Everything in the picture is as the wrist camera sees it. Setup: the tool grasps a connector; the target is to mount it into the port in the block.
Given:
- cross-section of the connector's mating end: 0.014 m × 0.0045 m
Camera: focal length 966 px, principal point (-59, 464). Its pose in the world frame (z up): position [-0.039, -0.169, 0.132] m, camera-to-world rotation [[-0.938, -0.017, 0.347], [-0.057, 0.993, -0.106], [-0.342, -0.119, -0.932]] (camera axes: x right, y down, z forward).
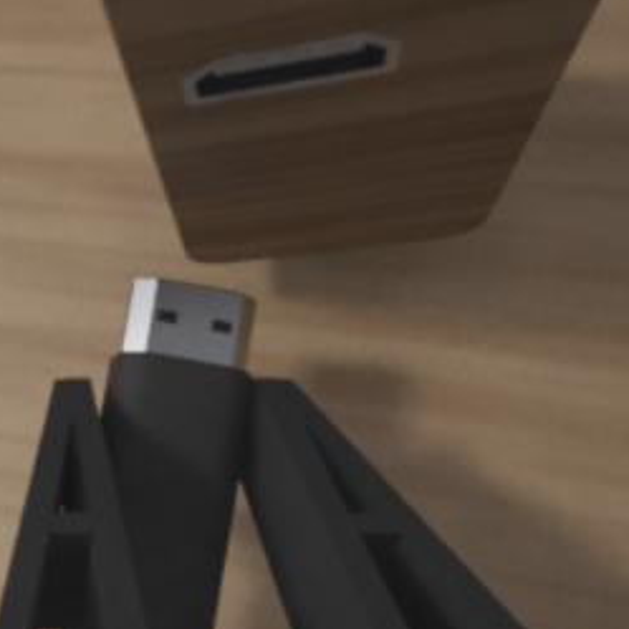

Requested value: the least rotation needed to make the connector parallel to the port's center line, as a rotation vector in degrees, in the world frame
[0, 0, 12]

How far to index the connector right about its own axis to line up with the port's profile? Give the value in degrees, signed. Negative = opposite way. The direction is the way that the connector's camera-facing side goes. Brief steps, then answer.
Across its tip, its midline runs from (135, 278) to (256, 300)
Matched to the port, that would run from (134, 284) to (259, 294)
So it's rolled about 20° right
Answer: -20

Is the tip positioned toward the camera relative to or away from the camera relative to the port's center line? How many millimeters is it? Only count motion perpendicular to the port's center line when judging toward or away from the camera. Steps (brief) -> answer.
Tip at (195, 289), port at (287, 68)
Gap along the axis ≈ 6.9 mm
Pushed straight in, it lands at (193, 231)
Its miss has a component of 144.9 px away from the camera
Scale that way ≈ 4.29 px/mm
Offset = 144.9 / 4.29 = 33.8 mm
Answer: Away, 33.8 mm

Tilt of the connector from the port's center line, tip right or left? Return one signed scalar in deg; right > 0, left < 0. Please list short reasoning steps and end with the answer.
Tip at (195, 289)
30 mm back along its center line: (150, 549)
If it were straight, that would be at (206, 553)
The difference has a component of 55.7 px left
At about 9.26 px/mm, that's 55.7 / 9.26 = 6.0 mm
Its back end leans asin(6.0 / 30) = 12° that way, so its tip points right
Answer: 12

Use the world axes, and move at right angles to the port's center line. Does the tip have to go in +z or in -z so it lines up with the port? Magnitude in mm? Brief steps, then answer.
Move right ≈ 9.1 mm, along [-1.00, -0.07, -0.04]
Move away from the camera ≈ -33.8 mm, along [0.04, 0.00, -1.00]
z: 9.1 × -0.04 + -33.8 × -1.0 = 33.4 mm
Answer: +z, 33.4 mm

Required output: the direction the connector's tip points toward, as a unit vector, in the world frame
[-0.14, -0.99, 0.00]

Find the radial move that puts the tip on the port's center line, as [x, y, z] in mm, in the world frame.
[-10.4, -0.7, 33.4]

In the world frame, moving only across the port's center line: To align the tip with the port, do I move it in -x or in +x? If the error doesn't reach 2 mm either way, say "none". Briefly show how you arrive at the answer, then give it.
Move right ≈ 9.1 mm, along [-1.00, -0.07, -0.04]
Move away from the camera ≈ -33.8 mm, along [0.04, 0.00, -1.00]
x: 9.1 × -1.0 + -33.8 × 0.04 = -10.5 mm
Answer: -x

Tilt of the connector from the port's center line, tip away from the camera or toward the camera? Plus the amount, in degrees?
0°

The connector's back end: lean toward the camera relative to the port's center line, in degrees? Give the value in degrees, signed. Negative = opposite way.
0

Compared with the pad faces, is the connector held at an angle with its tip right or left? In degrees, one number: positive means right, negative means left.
11
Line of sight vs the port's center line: 62°
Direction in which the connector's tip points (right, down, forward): [0.19, -0.98, 0.06]
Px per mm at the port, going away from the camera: 6.5
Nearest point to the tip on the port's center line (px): (292, 151)
